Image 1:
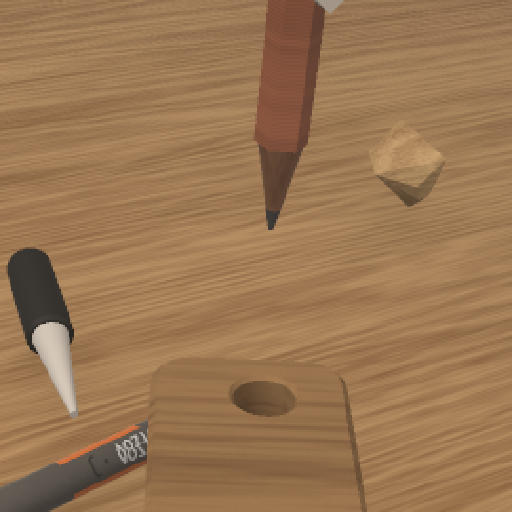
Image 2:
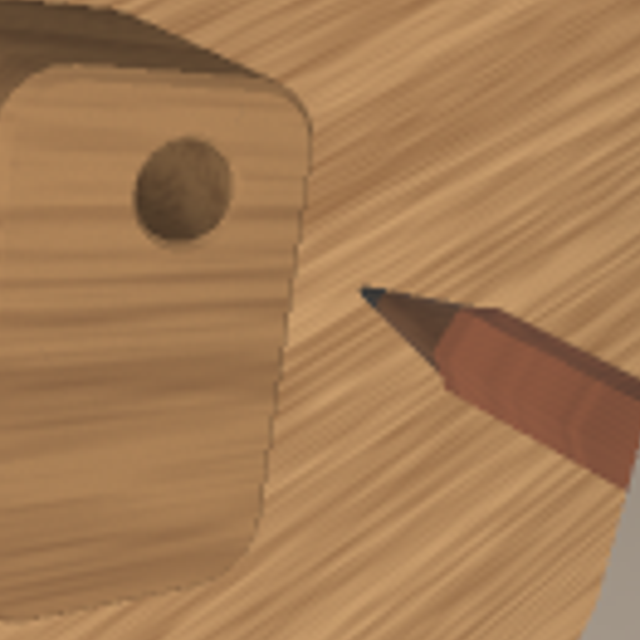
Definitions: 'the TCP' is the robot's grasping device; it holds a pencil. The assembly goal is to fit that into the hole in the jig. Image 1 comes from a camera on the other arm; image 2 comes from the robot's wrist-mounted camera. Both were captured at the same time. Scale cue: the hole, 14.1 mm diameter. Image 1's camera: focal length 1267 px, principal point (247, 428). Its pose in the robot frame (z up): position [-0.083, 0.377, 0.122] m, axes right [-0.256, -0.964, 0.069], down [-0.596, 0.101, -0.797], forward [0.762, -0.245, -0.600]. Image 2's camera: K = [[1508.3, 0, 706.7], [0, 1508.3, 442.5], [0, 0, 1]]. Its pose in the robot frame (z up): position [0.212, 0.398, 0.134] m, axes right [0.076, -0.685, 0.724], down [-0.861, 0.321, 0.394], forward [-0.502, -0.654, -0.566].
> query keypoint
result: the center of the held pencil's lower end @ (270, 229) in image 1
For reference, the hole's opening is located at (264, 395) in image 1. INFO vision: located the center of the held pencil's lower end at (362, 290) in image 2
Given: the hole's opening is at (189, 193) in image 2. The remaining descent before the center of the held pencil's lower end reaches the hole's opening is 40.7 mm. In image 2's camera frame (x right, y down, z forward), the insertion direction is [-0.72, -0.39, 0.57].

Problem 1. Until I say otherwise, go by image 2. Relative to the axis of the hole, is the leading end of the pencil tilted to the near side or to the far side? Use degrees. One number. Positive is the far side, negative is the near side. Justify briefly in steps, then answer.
If it were straight, the pencil would be seen about 42° from end-on
It's seen about 43° from end-on
Its back end leans 43 - 42 = 1° to the far side, so its leading end points to the near side
Answer: -1
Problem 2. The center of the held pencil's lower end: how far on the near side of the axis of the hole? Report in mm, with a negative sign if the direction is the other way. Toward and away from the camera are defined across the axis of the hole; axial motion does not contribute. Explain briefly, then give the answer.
Image 2: leading end at (362, 290), hole at (189, 193)
Image 1: leading end at (270, 229), hole at (264, 395)
Let g be the gap along the axis, d the offset away from image 2's camera, and s the offset downward in image 2
s ≈ -0.2 mm
In image 2 it looks 21.4 mm out along the axis: 0.57 g + 0.82 d = 21.4
In image 1 it looks 33.8 mm out along the axis: 0.82 g - 0.2 d - 0.54 s = 33.8
Solving: g = 40.6 mm, d = -2.1 mm
Answer: 2.1
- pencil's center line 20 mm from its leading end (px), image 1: (281, 137)
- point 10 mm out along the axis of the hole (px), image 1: (268, 357)
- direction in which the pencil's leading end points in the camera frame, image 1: [-0.09, 0.80, 0.59]
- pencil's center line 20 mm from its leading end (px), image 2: (476, 351)
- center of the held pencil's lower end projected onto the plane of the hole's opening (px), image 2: (177, 185)
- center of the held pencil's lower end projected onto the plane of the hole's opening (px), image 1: (256, 391)
